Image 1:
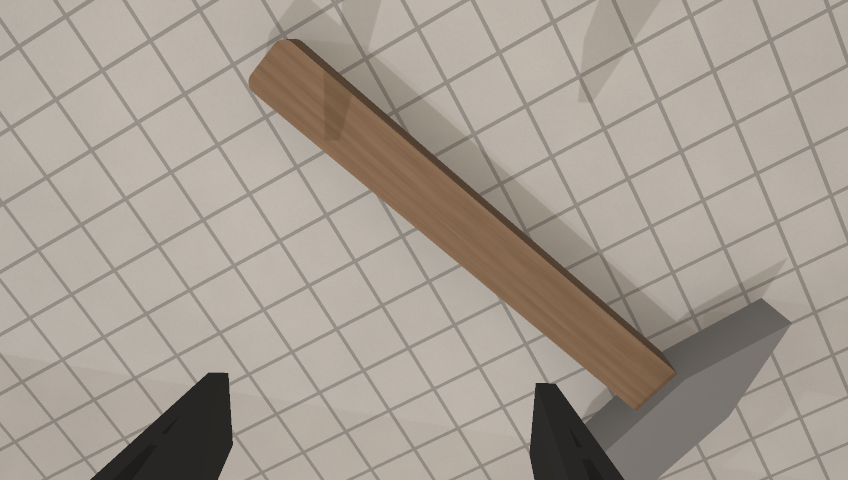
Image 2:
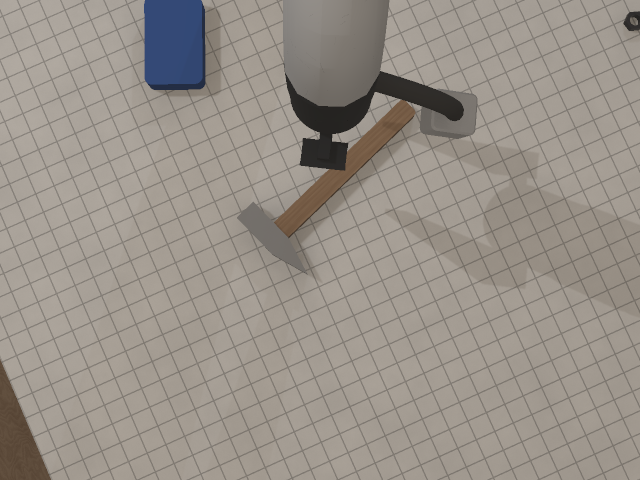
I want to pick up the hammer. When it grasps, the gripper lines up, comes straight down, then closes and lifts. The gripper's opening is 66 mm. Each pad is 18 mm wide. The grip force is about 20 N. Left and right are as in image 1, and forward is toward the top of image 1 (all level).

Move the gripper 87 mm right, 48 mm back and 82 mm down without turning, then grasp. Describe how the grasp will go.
It's held firmly, and lifts cleanly.

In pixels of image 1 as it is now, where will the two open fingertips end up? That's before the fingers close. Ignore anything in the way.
[552, 406] and [738, 412]

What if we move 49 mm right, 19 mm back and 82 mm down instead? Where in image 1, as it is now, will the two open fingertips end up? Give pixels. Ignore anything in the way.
[447, 329] and [640, 336]

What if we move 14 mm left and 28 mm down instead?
[206, 351] and [462, 359]
